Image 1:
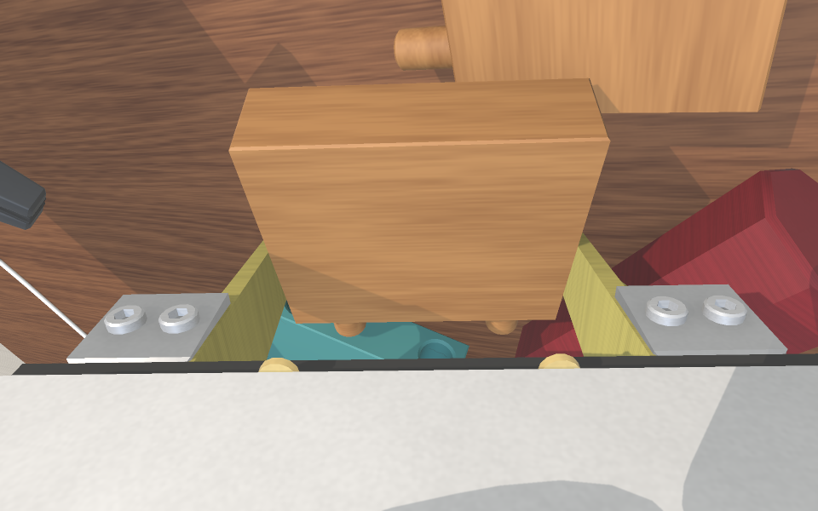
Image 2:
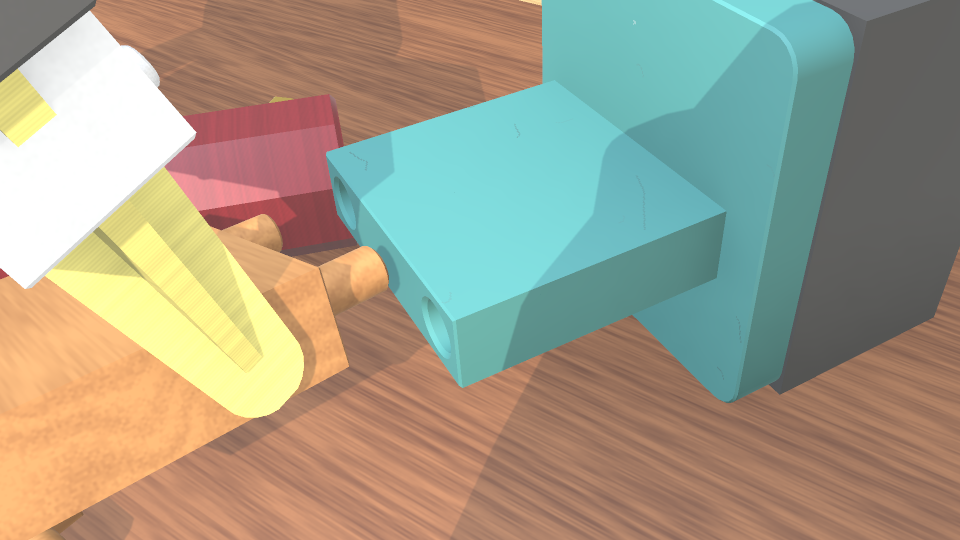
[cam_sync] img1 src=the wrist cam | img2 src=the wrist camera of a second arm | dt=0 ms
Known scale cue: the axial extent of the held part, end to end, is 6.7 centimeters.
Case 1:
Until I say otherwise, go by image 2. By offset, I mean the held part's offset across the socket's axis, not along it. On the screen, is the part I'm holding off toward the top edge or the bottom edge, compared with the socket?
top

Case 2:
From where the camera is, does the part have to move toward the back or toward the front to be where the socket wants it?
front

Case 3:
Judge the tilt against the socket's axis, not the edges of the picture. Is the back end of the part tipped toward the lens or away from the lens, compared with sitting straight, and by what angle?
Toward the lens, 12°

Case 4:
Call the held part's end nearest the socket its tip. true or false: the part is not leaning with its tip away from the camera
false

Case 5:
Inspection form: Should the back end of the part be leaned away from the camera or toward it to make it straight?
The back end should be leaned 12° away from the camera.

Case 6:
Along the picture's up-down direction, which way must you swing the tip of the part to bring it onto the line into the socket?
Downward

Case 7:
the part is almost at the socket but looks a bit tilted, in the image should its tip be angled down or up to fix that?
its tip should be angled down.

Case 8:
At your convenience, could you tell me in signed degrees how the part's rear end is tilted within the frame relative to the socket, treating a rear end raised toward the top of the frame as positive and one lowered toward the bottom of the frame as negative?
-5°

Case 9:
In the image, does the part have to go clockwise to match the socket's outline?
Yes.

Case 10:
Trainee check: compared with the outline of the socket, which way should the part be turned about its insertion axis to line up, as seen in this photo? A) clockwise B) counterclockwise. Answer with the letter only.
A
